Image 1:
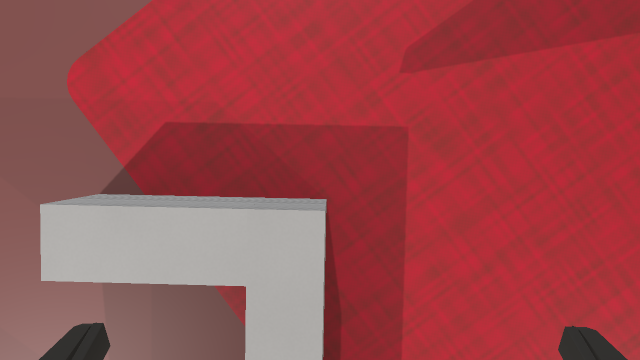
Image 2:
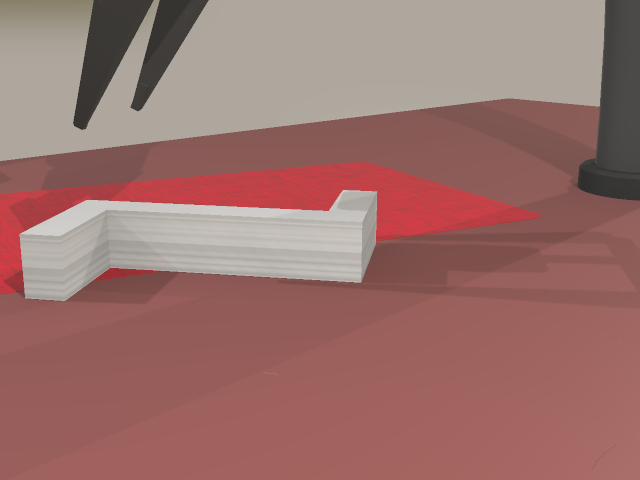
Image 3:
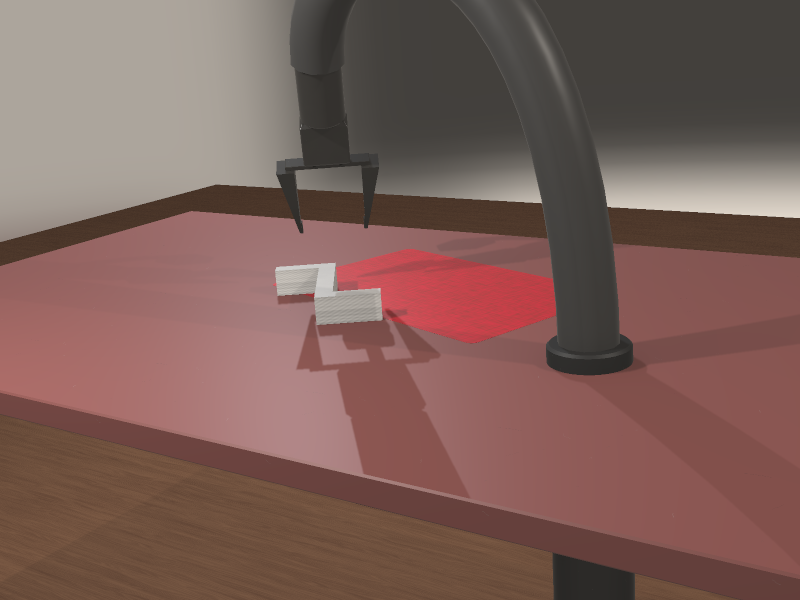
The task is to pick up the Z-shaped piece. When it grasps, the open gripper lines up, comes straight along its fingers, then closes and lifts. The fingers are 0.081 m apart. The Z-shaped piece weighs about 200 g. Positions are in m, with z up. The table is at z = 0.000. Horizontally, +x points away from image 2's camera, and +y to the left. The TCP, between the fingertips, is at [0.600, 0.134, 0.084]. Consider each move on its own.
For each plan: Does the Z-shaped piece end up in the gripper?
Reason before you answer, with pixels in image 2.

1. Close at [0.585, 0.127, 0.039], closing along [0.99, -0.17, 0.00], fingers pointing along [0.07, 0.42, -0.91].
Open fingertips: [90, 215] and [146, 185]
Their height above the table: 0.039 m
Way in: clear.
Between the pads: nothing. They close 0.003 m short of it.
Answer: No.

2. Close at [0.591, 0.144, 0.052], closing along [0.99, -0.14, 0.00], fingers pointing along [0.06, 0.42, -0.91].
Open fingertips: [62, 188] and [117, 162]
Their height above the table: 0.052 m
Way in: clear.
Between the pads: nothing. They close 0.017 m short of it.
Answer: No.

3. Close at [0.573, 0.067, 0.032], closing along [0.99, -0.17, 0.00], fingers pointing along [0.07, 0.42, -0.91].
Open fingertips: [200, 234] and [240, 200]
Their height above the table: 0.032 m
Way in: clear.
The fingers overlap it by 0.004 m from their tips.
Width at the pads: 0.021 m
Once gripped, the pads press on it head-on.
Weight: about 200 g
Center of mass: [218, 239]
The pads can hold that.
Answer: Yes.

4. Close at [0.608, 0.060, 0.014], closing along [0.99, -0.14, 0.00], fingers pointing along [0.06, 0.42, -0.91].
Open fingertips: [223, 249] and [254, 215]
Their height above the table: 0.014 m
Way in: a finger hits the Z-shaped piece at [243, 215].
Answer: No.

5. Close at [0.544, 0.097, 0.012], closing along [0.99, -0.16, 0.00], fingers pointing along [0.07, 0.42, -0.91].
Open fingertips: [134, 286] and [185, 243]
Their height above the table: 0.012 m
Way in: a finger hits the Z-shaped piece at [206, 207].
Answer: No.
